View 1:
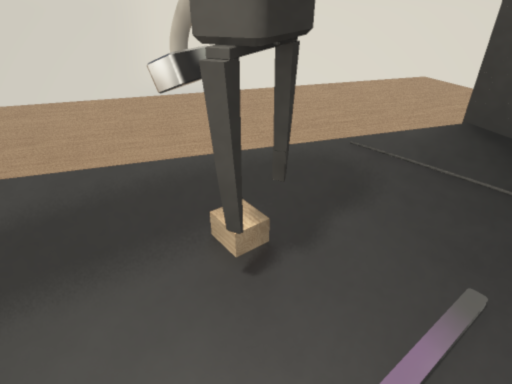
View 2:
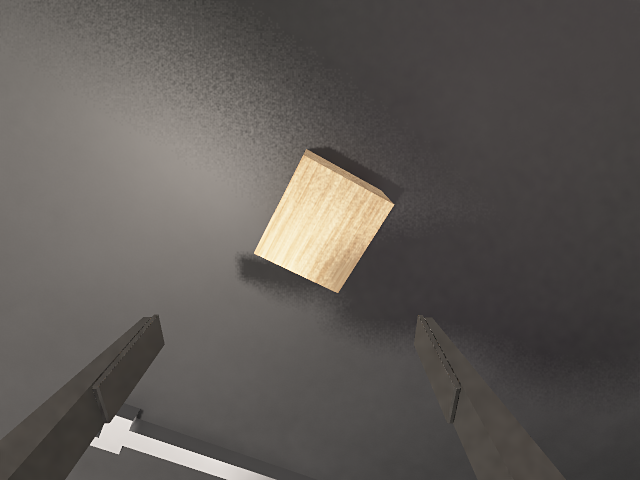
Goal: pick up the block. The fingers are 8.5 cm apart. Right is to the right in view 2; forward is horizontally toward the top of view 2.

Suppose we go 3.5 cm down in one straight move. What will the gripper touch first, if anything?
Nothing
